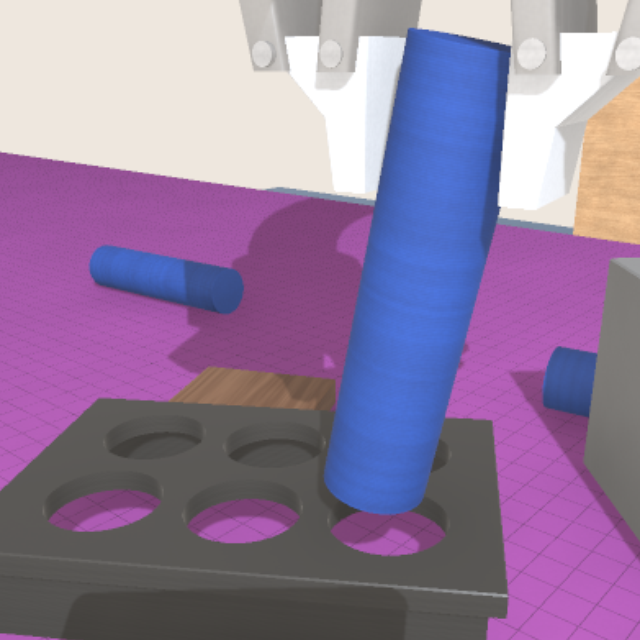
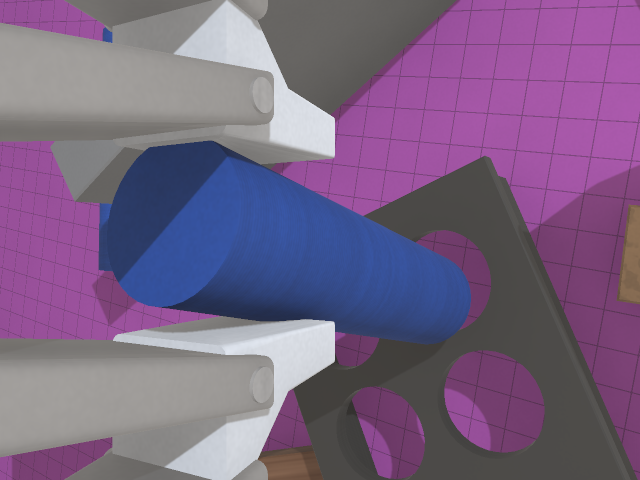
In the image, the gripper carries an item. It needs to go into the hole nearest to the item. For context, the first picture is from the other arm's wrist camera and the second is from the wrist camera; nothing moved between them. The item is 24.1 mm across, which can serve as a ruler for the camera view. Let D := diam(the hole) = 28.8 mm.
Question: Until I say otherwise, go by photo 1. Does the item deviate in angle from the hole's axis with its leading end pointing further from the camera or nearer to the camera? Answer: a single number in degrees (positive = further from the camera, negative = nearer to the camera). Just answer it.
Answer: +5.1
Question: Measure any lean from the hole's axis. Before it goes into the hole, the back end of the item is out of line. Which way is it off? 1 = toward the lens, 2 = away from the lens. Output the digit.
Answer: 1
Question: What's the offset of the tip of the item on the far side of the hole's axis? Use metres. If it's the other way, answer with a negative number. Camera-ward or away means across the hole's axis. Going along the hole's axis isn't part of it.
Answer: +0.0022
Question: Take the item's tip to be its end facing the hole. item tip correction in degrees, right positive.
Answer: 9.9
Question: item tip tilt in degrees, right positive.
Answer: -9.9
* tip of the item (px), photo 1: [374, 481]
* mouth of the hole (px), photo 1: [388, 519]
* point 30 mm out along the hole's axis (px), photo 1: [391, 403]
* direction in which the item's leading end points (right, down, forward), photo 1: [-0.17, 0.87, 0.46]
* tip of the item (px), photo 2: [426, 298]
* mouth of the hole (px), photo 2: [439, 281]
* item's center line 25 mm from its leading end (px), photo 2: [387, 286]
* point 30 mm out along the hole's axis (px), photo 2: [395, 288]
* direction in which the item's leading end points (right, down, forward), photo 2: [0.51, 0.19, 0.84]
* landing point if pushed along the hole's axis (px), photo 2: [438, 296]
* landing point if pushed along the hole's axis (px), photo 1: [373, 514]
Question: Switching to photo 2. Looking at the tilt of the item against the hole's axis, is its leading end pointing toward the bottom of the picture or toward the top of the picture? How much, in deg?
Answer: 10.9° down
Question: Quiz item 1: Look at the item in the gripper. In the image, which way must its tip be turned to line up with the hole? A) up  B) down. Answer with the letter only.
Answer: A
